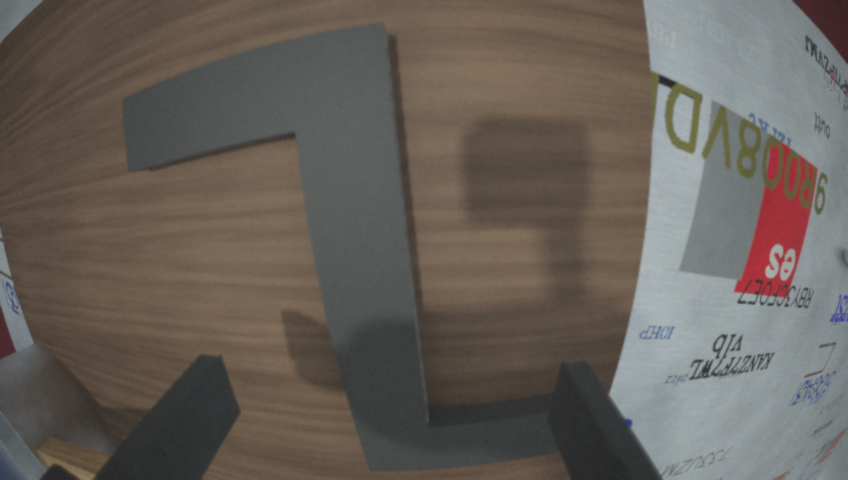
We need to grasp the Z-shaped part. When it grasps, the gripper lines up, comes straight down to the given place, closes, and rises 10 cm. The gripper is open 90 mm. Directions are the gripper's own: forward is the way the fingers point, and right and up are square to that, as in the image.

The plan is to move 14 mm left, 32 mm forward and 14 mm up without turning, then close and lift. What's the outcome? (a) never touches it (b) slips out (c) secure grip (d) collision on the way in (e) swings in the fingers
c

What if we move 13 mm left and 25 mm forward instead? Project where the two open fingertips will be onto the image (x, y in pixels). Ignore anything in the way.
(231, 339) and (492, 348)

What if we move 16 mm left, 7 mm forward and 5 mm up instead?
(196, 350) and (495, 366)

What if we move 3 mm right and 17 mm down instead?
(255, 428) and (551, 433)
